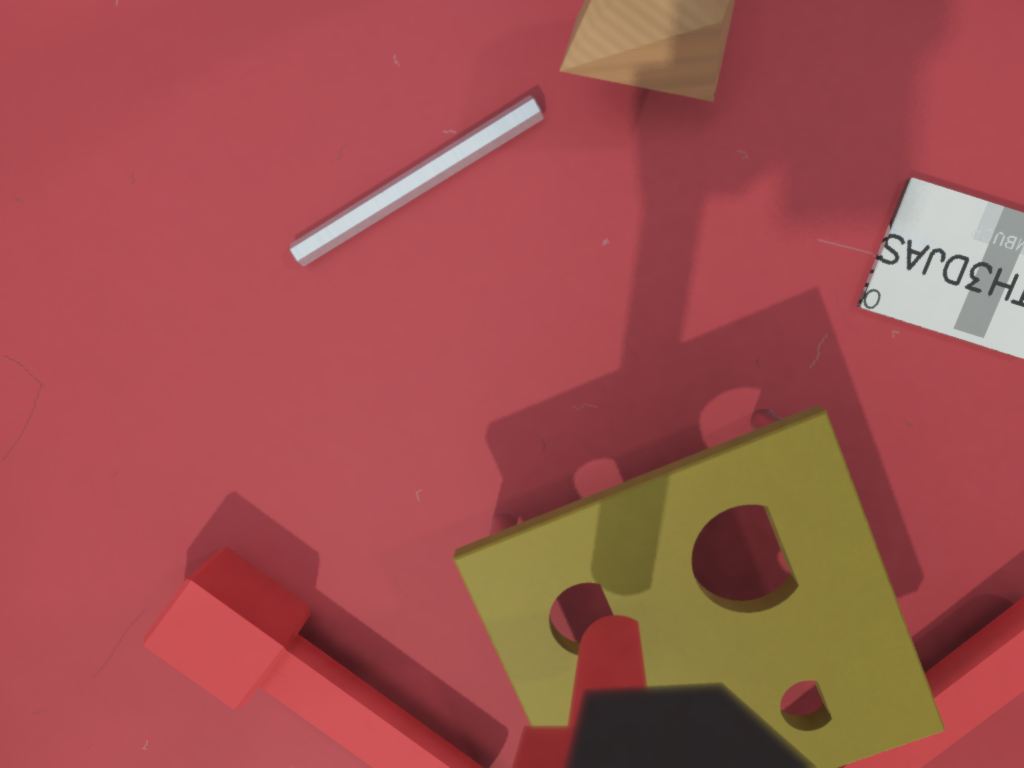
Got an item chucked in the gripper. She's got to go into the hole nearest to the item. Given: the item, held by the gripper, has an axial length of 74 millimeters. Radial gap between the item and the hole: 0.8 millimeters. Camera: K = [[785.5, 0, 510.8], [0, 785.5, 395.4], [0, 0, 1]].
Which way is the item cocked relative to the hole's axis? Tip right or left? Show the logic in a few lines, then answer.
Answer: Tip at [617, 652]
10 mm back along its center line: [618, 673]
If it were straight, that would be at [623, 688]
The difference has a component of 3.5 px left
At about 7.11 px/mm, that's 3.5 / 7.11 = 0.5 mm
Its rear end leans asin(0.5 / 10) = 3° that way, so its tip points right
So: Right

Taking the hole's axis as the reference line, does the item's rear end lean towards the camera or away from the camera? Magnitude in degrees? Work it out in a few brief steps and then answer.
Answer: Tip at [617, 652]
10 mm back along its center line: [618, 673]
If it were straight, that would be at [623, 688]
The difference has a component of 14.7 px towards the camera
At about 6.51 px/mm, that's 14.7 / 6.51 = 2.3 mm
Its rear end leans asin(2.3 / 10) = 13° that way, so its tip points away from the camera
So: Towards, 13°

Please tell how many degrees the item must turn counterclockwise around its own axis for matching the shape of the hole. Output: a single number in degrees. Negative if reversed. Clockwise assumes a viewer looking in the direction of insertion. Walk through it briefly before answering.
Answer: Across its tip, its midline runs from [591, 653] to [644, 652]
Matched to the hole, that would run from [593, 662] to [642, 643]
So it's rolled about 20° clockwise
So: 20

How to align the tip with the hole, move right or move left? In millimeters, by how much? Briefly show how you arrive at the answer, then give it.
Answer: Tip at [617, 652], hole at [588, 620]
Gap along the axis ≈ 11.7 mm
Pushed straight in, it lands at [611, 617]
Its miss has a component of 22.8 px right
Scale that way ≈ 5.94 px/mm
Offset = 22.8 / 5.94 = 3.8 mm
So: Left, 3.8 mm

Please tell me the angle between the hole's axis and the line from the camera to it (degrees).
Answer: 26°

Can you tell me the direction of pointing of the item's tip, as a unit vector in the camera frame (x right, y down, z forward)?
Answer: [0.13, 0.04, 0.99]

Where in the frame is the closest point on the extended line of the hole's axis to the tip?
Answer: [592, 655]
